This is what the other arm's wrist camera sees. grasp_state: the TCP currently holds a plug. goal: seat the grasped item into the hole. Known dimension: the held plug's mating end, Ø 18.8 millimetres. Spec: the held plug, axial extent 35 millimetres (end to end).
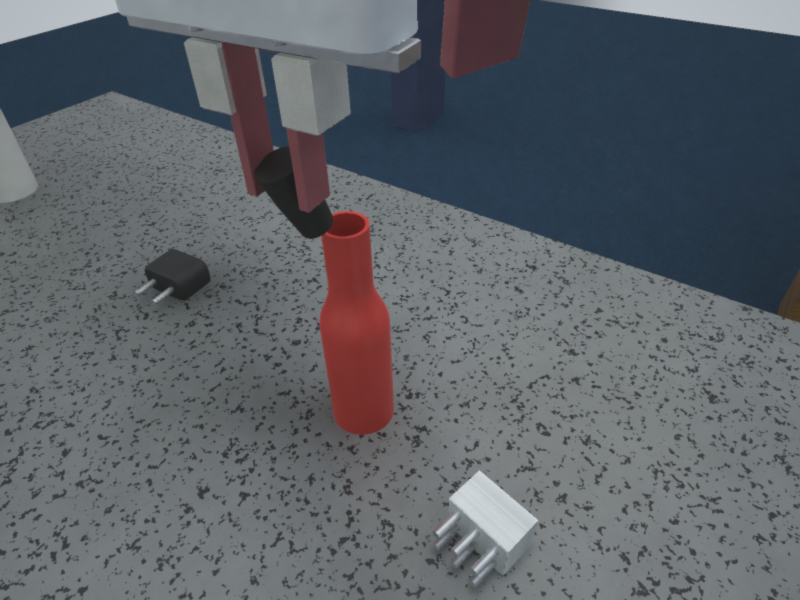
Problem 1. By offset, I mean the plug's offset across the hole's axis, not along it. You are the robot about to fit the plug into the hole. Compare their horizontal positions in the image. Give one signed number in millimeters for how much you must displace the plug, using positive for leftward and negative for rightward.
-12 mm
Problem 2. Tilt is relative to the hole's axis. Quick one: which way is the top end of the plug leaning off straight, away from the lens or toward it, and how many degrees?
Toward the lens, 9°
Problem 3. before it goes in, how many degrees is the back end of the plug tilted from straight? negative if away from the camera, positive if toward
+9°
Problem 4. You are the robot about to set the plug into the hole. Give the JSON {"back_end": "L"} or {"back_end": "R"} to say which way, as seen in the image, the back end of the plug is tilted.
{"back_end": "L"}
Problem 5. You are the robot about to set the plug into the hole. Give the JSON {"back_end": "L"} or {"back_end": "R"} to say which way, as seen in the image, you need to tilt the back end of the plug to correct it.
{"back_end": "R"}
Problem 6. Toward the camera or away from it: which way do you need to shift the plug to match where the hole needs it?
Away
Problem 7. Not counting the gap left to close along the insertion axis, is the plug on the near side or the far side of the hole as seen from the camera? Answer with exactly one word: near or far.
near
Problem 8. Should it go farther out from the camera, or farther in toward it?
Farther out from the camera, 15 mm.
